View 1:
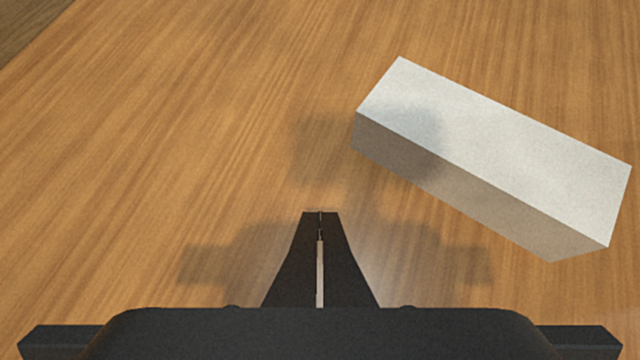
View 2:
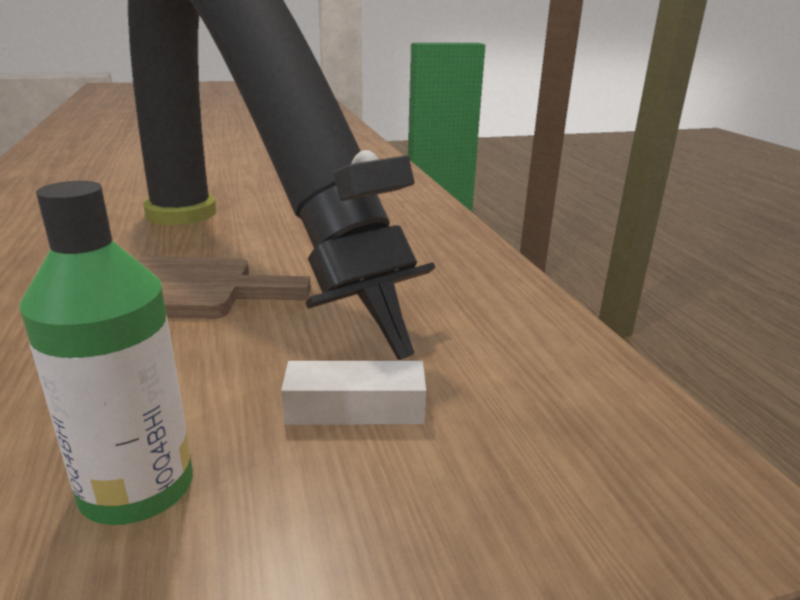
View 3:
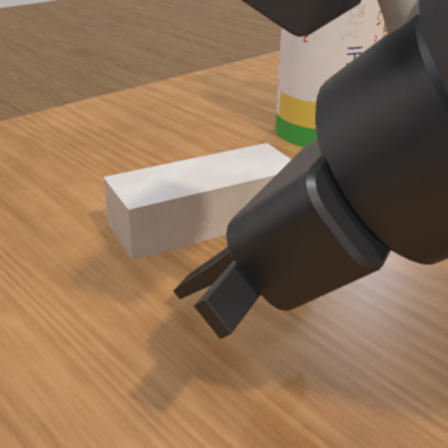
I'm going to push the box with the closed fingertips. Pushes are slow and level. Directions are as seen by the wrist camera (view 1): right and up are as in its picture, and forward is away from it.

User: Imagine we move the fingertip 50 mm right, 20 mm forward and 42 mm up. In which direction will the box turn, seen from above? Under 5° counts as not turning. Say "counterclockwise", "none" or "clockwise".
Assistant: clockwise

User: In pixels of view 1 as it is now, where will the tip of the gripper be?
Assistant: (423, 124)
